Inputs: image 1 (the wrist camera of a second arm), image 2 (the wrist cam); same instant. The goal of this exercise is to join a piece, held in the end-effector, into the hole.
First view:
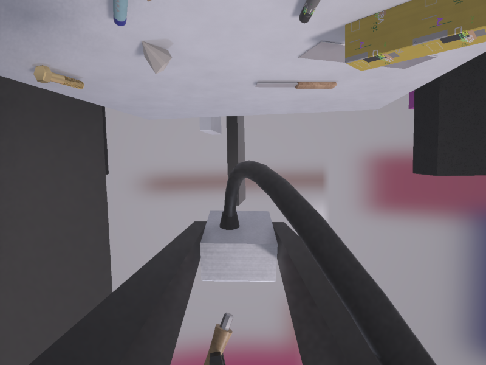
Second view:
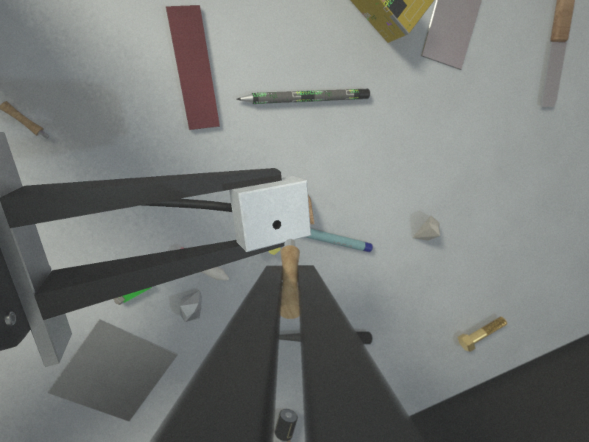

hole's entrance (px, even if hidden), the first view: (229, 260)
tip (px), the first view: (229, 314)
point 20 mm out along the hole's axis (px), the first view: (229, 300)
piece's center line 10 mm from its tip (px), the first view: (220, 337)
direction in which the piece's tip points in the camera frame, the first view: [0.36, -0.91, 0.20]
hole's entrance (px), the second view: (276, 224)
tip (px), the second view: (290, 241)
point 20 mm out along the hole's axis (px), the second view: (295, 237)
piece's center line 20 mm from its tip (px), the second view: (290, 279)
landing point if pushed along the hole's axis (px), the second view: (268, 226)
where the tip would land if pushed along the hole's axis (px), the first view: (229, 265)
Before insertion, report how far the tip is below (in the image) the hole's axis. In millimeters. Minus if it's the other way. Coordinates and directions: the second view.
0
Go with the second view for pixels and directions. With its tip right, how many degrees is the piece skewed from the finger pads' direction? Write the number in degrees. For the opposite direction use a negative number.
0
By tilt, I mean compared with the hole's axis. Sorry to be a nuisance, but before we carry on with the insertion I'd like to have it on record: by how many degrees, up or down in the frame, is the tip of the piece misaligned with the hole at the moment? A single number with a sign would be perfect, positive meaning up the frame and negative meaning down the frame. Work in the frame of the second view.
+23°
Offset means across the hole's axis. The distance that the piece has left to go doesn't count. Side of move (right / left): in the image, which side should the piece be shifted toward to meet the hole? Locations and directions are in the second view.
Right
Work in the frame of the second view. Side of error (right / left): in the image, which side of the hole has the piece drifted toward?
Left
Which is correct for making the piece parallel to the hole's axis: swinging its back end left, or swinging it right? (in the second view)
right
